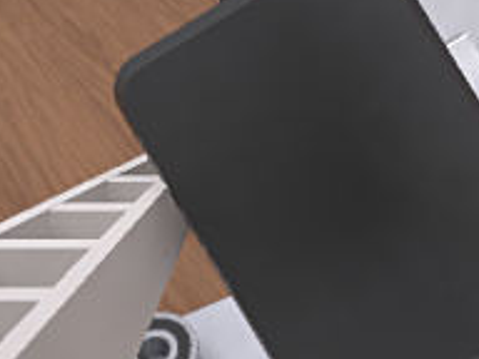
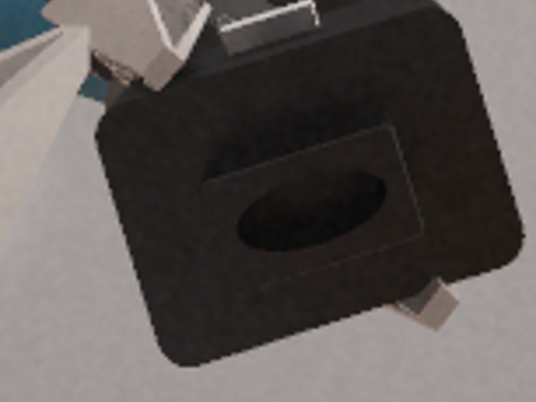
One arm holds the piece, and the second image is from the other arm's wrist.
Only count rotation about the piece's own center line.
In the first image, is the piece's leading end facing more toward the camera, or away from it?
away

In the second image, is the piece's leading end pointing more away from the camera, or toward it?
toward

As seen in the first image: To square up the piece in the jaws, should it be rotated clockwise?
yes

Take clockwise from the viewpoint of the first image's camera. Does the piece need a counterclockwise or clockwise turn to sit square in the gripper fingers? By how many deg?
31° clockwise

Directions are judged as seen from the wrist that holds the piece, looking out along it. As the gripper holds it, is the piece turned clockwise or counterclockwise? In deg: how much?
31° counterclockwise
